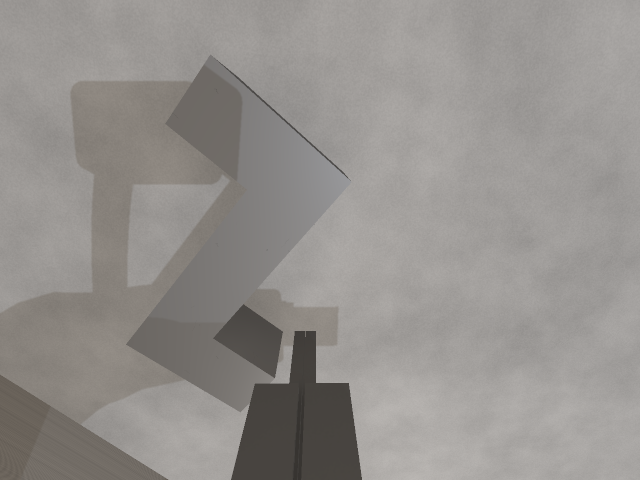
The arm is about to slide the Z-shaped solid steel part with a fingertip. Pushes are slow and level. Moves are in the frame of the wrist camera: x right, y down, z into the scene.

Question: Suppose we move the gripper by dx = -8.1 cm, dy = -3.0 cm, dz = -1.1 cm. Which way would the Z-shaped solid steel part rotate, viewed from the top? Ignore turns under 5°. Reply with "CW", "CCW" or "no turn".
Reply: CW

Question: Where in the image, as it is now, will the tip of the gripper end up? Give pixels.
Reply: (111, 280)

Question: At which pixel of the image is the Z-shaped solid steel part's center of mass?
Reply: (239, 254)

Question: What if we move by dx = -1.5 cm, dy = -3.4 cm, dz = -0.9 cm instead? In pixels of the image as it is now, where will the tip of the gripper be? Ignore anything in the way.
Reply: (268, 271)

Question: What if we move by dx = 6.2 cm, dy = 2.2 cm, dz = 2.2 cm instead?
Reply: (424, 369)
